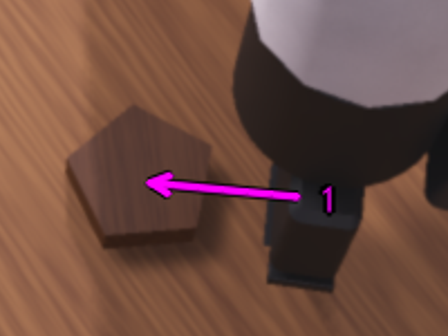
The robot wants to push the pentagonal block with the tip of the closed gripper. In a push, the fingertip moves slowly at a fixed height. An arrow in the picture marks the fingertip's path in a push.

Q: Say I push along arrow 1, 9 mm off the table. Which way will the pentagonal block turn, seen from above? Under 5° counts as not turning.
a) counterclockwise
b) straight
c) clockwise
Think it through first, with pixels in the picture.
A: The push goes from [296, 196] to [150, 182].
In the picture, it goes mostly left.
The center of mass is at [141, 181].
The push's line passes through the center of mass.
Pushing left, through the center of mass, slides it with almost no turn.
Answer: b
